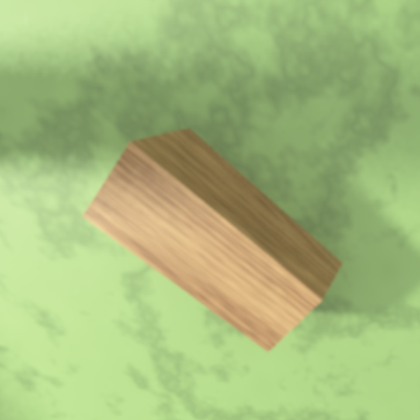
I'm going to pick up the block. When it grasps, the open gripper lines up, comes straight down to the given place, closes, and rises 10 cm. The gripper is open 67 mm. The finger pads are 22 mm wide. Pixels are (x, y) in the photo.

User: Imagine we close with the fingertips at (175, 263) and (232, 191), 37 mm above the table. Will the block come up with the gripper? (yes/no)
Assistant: yes
